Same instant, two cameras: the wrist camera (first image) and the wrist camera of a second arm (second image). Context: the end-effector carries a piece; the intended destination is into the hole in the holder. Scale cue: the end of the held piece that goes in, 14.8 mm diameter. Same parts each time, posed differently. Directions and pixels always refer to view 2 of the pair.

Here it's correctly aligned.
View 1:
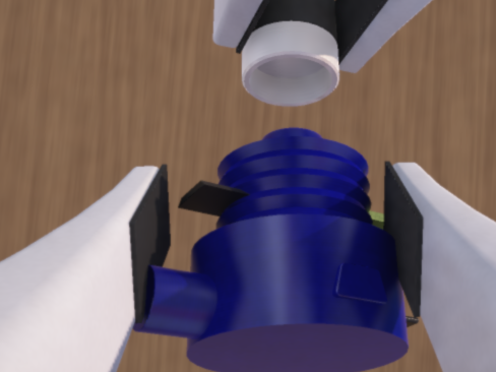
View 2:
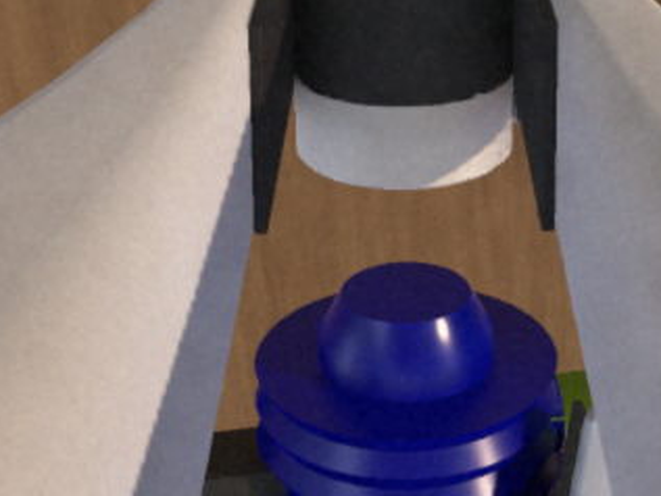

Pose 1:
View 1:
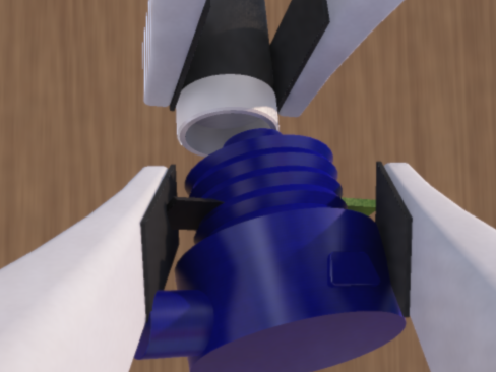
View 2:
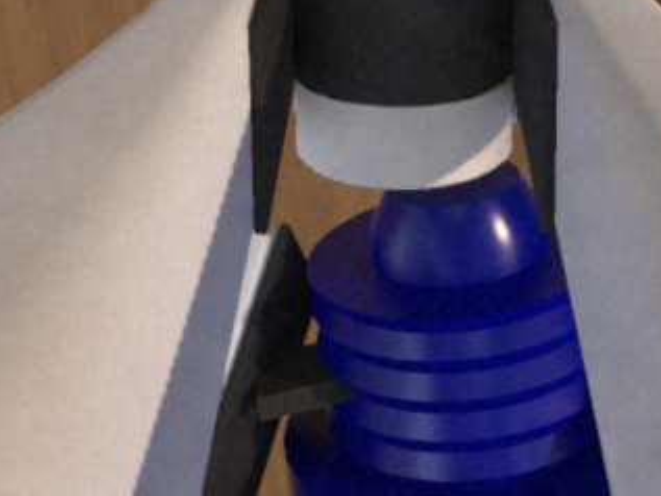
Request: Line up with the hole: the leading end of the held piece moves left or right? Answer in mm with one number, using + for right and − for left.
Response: -3.9
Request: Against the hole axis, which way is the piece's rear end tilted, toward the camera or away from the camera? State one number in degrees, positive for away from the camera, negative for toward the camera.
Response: -2
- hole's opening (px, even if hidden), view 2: (404, 147)

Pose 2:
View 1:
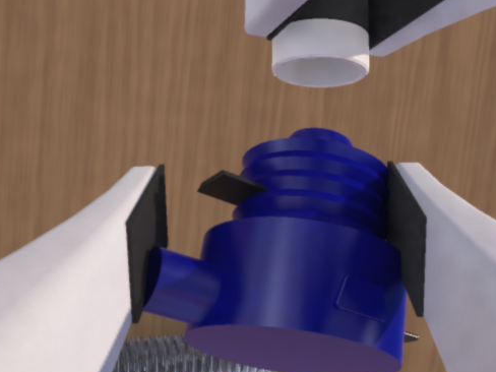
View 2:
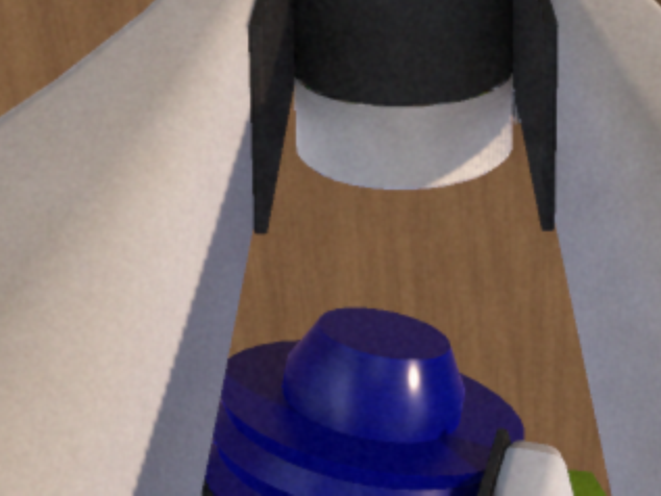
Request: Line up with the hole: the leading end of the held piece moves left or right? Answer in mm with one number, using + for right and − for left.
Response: 1.8
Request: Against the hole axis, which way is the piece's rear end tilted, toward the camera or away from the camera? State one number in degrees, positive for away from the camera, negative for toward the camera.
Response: -9
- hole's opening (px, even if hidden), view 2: (404, 147)

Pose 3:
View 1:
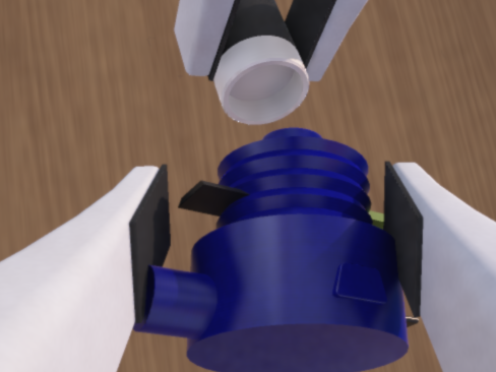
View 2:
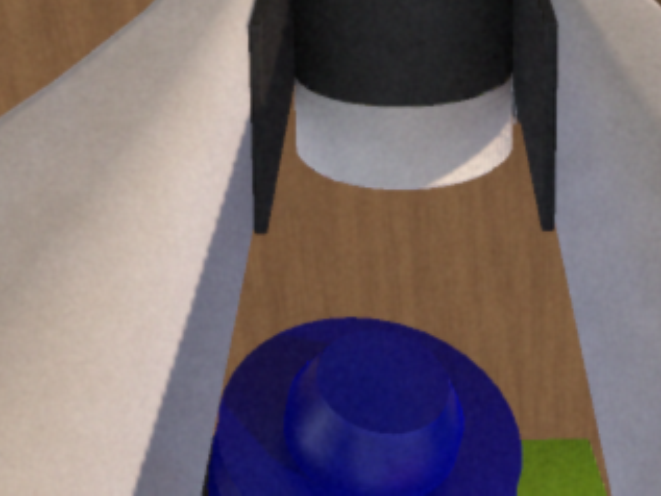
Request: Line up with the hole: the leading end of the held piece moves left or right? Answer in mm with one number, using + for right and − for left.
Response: 2.0
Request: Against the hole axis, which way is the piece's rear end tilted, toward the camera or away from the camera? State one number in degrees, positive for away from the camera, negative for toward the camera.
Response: 16
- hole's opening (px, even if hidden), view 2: (404, 147)

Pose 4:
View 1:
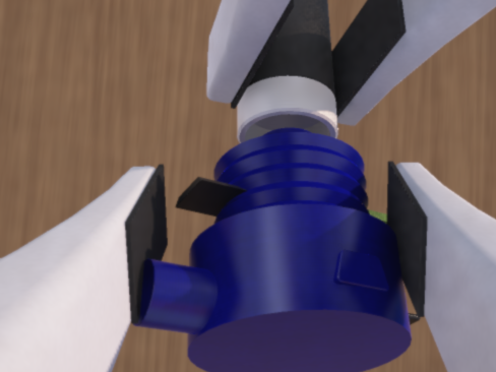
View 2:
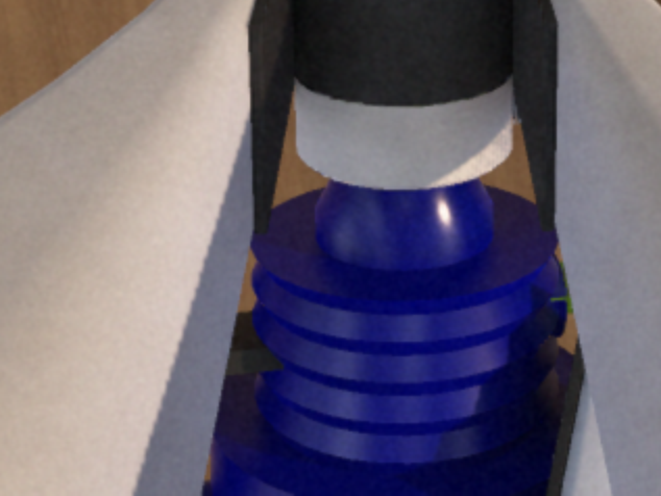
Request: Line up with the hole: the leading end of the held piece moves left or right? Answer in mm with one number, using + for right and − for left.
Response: 0.1
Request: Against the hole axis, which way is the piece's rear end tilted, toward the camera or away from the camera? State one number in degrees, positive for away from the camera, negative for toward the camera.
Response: -2
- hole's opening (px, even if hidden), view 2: (404, 147)

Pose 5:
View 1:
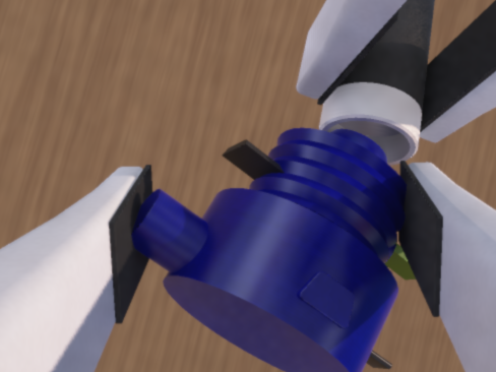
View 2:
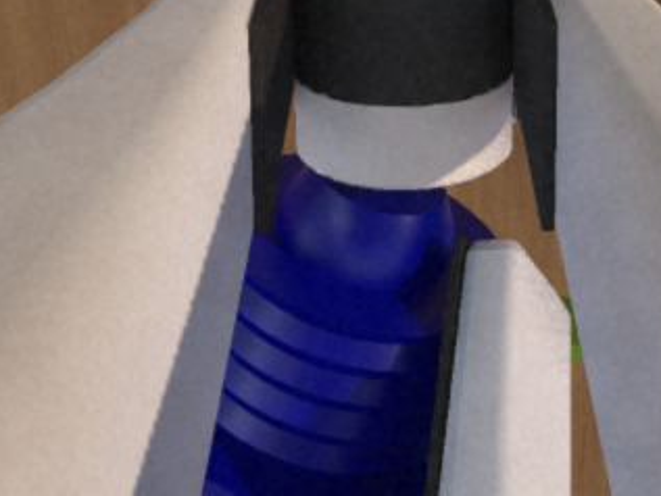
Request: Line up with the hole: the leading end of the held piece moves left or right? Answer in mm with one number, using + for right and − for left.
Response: 1.9
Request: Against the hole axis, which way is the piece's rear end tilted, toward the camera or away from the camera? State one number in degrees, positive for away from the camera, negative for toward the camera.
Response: 7
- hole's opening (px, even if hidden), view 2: (404, 147)
